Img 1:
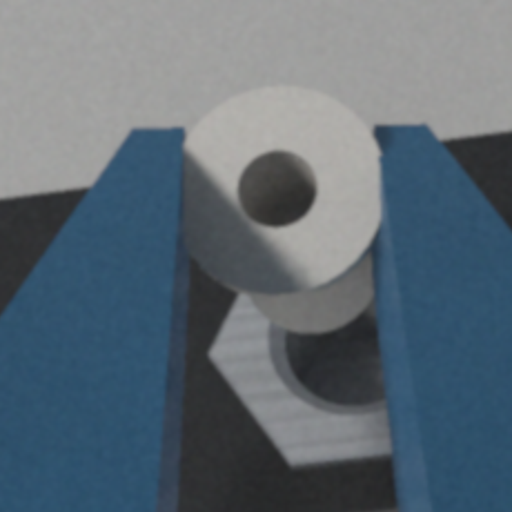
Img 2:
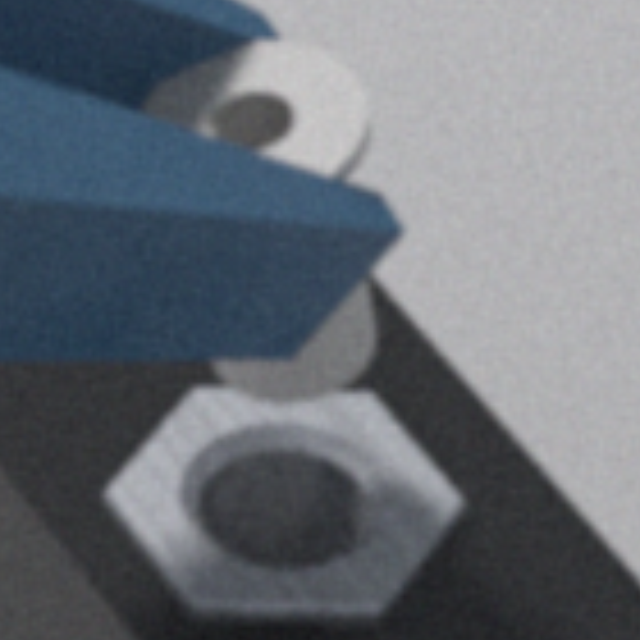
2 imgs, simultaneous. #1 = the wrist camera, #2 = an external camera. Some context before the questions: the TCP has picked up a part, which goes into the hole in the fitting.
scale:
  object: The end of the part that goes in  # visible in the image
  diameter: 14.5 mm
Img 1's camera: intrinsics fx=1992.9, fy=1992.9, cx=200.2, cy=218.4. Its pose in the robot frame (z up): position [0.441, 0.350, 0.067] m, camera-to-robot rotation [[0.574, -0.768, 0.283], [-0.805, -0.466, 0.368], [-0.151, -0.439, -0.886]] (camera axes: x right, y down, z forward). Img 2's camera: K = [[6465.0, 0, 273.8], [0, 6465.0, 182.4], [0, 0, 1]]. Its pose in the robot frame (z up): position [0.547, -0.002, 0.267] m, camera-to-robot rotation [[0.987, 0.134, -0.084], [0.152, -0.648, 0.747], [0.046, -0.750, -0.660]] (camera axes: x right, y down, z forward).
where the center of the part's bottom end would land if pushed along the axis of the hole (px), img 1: [325, 323]
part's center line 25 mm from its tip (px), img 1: [281, 197]
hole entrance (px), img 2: [284, 495]
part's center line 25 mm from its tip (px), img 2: [257, 144]
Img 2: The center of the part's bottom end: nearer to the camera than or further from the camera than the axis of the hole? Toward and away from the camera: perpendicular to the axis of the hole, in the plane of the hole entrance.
further
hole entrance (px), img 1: [353, 334]
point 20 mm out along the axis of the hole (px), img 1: [337, 257]
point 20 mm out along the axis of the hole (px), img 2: [295, 330]
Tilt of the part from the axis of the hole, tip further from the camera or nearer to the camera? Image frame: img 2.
further
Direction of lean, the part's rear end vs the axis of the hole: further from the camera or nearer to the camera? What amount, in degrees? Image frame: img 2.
nearer, 4 deg
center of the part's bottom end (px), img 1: [311, 264]
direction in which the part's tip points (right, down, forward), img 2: [0.12, 0.70, 0.71]
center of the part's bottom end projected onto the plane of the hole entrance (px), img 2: [285, 469]
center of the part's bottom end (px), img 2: [293, 343]
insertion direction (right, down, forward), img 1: [0.15, 0.44, 0.89]
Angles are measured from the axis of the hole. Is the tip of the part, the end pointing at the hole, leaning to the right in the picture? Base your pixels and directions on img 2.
Yes
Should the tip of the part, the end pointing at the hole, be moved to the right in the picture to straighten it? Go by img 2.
No
